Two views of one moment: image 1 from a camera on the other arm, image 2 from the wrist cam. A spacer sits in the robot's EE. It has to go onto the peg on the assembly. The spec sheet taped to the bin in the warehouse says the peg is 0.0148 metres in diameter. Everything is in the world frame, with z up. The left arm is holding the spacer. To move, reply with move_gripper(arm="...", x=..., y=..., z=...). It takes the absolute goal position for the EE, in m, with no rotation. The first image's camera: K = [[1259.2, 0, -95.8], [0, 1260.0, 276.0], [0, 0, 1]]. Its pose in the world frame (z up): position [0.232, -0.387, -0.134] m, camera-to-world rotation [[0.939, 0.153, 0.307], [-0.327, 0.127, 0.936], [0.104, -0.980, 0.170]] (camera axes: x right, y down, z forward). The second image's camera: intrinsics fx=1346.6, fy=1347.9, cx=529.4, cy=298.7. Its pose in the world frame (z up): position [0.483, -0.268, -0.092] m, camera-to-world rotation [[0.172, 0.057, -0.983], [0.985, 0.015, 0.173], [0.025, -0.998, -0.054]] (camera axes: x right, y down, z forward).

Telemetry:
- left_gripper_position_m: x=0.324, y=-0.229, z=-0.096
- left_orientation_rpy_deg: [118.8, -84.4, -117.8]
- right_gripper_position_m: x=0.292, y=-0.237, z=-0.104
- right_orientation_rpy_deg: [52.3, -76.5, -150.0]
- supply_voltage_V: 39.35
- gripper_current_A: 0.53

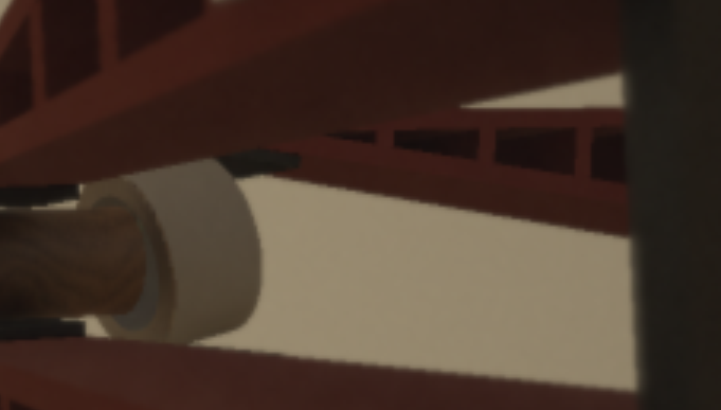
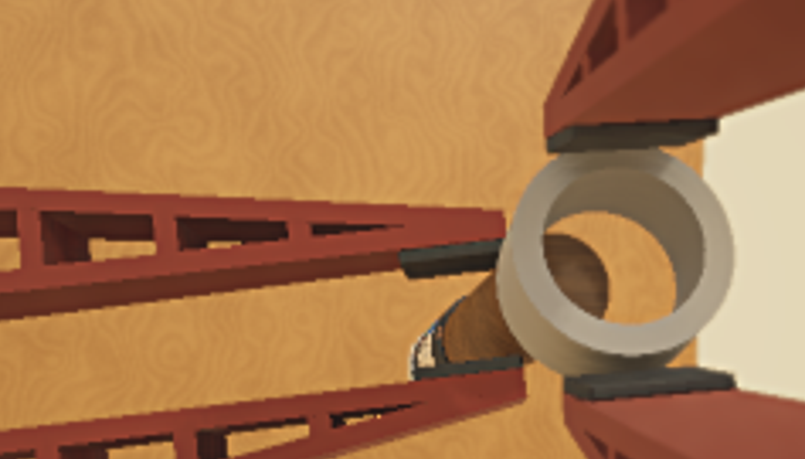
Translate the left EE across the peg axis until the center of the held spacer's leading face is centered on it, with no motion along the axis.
move_gripper(arm="left", x=0.324, y=-0.234, z=-0.096)
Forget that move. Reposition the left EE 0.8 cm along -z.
move_gripper(arm="left", x=0.324, y=-0.229, z=-0.104)
